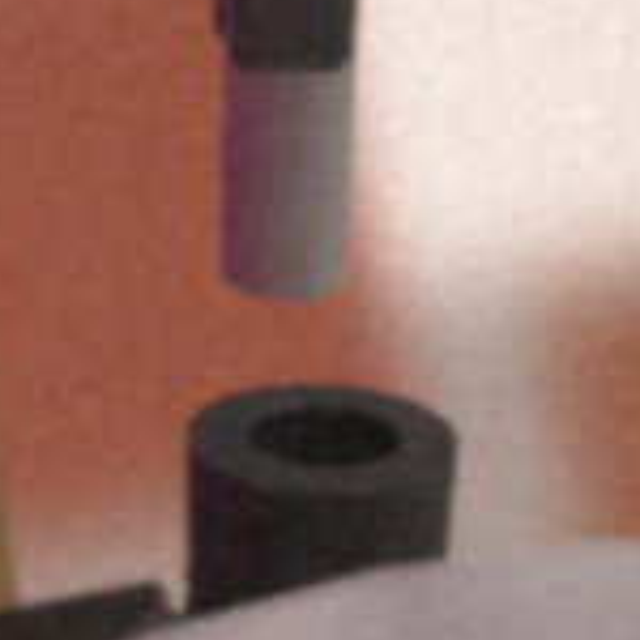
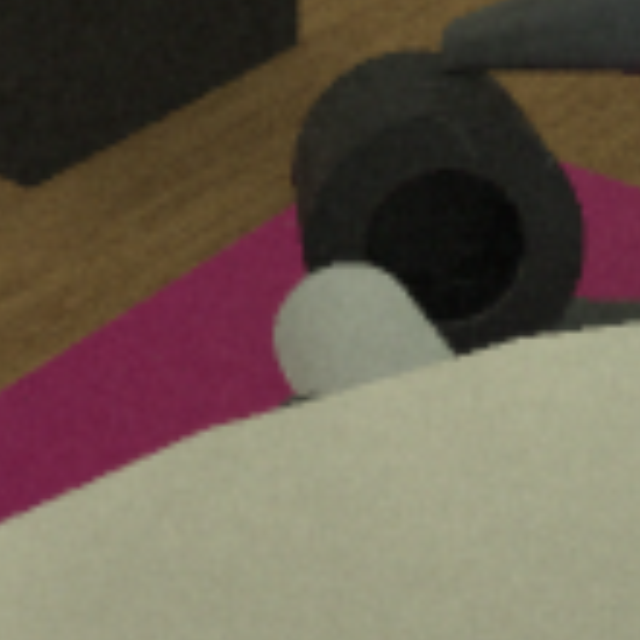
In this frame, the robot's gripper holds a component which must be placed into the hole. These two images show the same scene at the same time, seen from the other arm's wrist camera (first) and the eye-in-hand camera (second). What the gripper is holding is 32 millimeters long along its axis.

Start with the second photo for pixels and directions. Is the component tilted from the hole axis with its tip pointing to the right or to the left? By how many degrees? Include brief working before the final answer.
Tip at [345, 332]
10 mm back along its center line: [379, 387]
If it were straight, that would be at [356, 387]
The difference has a component of 22.7 px to the right
At about 16.21 px/mm, that's 22.7 / 16.21 = 1.4 mm
Its back end leans asin(1.4 / 10) = 8° that way, so its tip points to the left
So: 8° left
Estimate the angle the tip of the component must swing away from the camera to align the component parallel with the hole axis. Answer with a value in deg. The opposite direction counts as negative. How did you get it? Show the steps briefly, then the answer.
Tip at [345, 332]
10 mm back along its center line: [379, 387]
If it were straight, that would be at [356, 387]
The difference has a component of 7.3 px further from the camera
At about 14.96 px/mm, that's 7.3 / 14.96 = 0.5 mm
Its back end leans asin(0.5 / 10) = 3° that way, so its tip points nearer to the camera
So: 3
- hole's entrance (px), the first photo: [322, 433]
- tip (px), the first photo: [283, 272]
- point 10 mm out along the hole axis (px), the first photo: [328, 306]
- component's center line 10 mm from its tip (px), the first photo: [287, 151]
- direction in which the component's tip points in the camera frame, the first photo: [0.00, 0.87, 0.50]
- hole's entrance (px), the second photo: [446, 249]
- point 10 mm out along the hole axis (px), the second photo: [463, 293]
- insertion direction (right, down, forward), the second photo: [0.01, -0.19, 0.98]
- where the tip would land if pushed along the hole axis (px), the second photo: [336, 285]
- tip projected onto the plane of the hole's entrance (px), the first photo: [279, 394]
